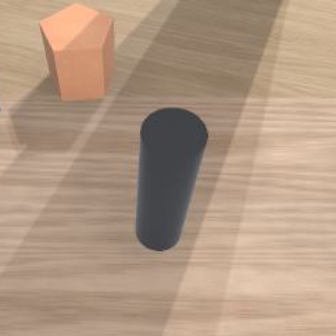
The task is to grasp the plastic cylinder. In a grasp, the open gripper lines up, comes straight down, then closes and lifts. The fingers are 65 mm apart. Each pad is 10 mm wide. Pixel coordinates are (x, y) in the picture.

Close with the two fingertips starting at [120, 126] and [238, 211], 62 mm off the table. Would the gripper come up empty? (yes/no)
no
